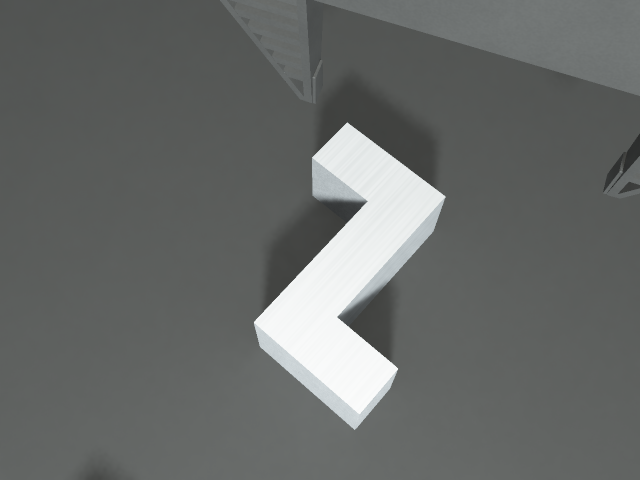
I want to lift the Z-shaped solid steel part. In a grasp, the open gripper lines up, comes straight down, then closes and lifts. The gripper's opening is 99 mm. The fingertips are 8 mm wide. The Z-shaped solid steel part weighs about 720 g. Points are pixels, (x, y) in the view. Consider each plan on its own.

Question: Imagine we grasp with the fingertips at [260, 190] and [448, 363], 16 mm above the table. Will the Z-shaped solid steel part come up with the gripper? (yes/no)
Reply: yes

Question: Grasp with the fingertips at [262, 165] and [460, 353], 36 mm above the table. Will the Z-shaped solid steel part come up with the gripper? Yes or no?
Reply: No

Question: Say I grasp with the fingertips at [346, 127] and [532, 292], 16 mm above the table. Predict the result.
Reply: A finger catches its edge, and pushes it aside.

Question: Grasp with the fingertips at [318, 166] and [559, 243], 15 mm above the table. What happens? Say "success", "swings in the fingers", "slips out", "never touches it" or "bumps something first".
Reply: slips out

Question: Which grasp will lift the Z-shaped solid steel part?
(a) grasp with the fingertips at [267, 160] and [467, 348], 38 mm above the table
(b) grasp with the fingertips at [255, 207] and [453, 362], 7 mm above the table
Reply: (b)

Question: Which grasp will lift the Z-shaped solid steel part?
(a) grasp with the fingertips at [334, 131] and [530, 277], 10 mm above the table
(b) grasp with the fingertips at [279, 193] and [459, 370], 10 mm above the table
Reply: (b)

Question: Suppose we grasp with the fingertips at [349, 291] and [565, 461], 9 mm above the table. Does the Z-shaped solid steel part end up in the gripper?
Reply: No.

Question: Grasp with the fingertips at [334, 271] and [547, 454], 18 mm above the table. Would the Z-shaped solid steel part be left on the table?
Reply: Yes
